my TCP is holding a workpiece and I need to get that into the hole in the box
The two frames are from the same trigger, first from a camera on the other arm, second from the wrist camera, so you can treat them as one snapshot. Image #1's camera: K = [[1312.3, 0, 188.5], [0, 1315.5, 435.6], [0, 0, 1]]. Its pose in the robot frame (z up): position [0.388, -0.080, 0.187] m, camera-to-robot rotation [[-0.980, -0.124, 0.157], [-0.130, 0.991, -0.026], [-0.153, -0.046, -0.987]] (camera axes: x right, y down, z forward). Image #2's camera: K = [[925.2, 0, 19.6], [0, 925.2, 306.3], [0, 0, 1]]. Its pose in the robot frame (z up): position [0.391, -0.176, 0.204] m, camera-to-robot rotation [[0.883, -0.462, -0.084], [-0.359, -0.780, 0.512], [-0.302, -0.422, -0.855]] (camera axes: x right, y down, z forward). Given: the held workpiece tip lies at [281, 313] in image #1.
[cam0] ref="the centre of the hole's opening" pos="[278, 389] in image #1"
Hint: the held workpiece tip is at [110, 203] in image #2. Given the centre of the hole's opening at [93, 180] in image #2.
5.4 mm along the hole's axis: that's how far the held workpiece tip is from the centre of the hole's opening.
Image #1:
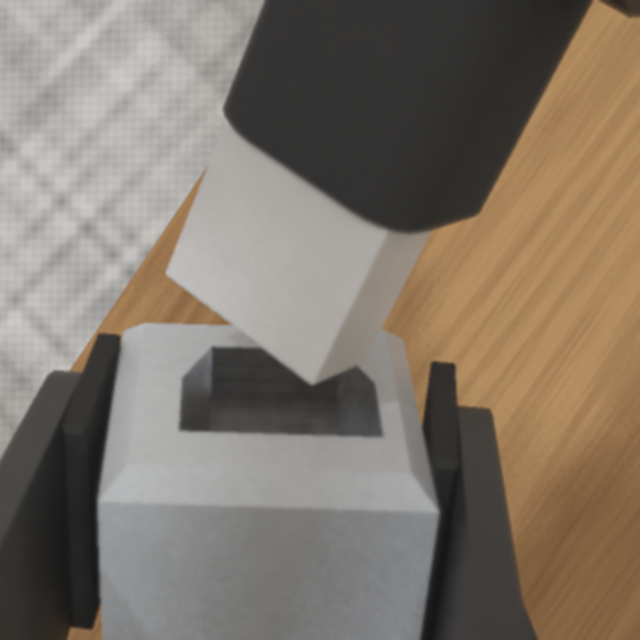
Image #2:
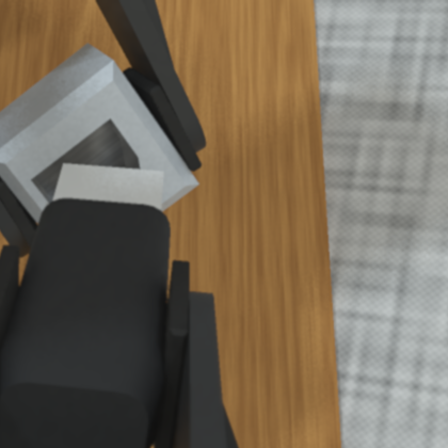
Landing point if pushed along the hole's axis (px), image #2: [104, 194]
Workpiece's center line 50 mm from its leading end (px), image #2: [76, 403]
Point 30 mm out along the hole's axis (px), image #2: [135, 239]
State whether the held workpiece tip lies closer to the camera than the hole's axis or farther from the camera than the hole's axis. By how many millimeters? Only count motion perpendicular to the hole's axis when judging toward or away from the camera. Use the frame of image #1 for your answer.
Farther, 3 mm
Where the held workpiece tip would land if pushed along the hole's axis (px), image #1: [278, 370]
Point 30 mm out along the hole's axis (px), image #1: [302, 19]
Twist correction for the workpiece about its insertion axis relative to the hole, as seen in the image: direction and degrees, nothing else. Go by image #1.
counterclockwise 38°
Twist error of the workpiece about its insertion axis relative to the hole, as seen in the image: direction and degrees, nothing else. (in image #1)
clockwise 38°
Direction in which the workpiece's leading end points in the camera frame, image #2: [0.16, -0.55, 0.82]
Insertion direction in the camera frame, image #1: [-0.02, 0.83, 0.56]
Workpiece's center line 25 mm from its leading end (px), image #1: [414, 24]
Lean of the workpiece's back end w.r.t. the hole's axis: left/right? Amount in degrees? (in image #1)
Right, 19°
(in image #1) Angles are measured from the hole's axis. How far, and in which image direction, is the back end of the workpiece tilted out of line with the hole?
19° to the right
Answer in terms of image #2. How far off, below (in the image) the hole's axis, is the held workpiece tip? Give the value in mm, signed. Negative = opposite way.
2
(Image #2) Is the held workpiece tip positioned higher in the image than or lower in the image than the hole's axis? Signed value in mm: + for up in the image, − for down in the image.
-2
